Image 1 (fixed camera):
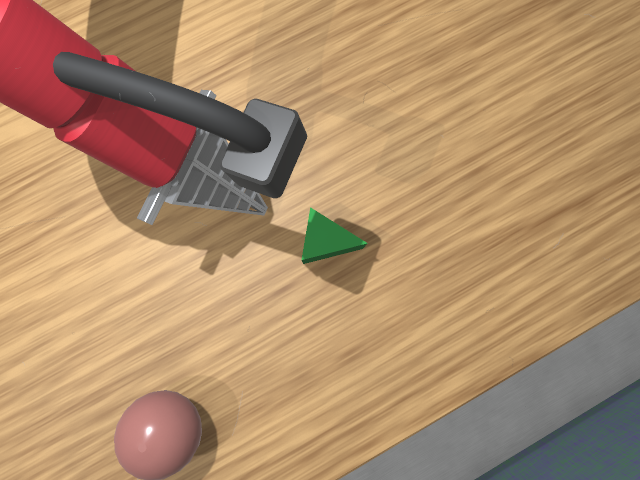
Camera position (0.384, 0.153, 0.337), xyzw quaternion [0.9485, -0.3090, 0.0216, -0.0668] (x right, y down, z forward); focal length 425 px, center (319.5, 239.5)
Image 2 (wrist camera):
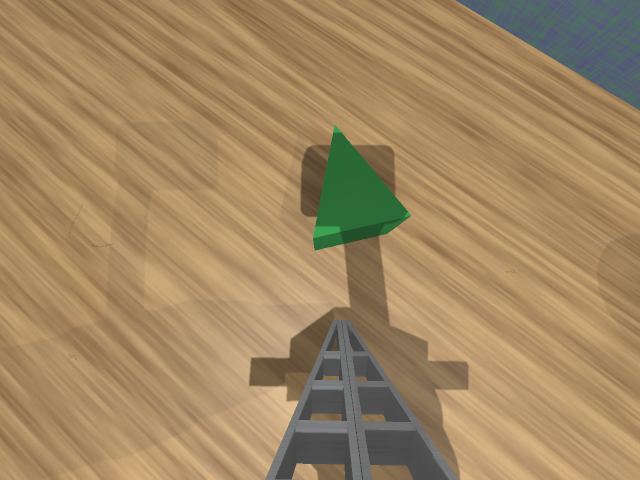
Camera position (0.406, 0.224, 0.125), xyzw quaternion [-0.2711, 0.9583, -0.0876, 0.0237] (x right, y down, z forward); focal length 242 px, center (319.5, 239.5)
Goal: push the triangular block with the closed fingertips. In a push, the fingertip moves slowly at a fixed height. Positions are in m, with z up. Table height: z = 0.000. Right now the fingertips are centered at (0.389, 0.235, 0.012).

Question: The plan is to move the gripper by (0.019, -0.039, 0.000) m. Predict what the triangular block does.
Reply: It slides along with almost no turn.

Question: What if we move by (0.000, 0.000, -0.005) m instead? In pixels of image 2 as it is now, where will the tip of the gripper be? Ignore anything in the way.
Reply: (340, 323)

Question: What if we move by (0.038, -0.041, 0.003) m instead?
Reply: (316, 205)

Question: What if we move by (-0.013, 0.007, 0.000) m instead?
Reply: (358, 355)

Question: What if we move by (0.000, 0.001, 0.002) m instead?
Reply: (340, 327)

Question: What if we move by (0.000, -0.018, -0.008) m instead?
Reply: (358, 289)
